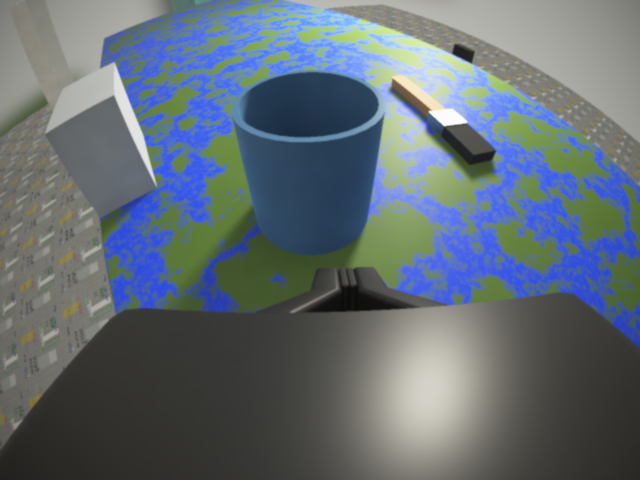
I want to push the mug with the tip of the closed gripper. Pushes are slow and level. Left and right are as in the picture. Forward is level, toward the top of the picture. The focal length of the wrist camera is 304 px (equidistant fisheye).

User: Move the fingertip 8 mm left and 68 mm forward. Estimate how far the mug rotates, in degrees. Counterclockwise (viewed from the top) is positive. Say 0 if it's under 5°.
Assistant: 0

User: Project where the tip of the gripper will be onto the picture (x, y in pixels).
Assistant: [323, 174]

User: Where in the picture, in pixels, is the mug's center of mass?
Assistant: [315, 163]

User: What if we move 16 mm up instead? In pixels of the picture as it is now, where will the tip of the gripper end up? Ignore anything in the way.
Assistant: [348, 274]

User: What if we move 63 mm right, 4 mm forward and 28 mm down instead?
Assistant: [463, 305]
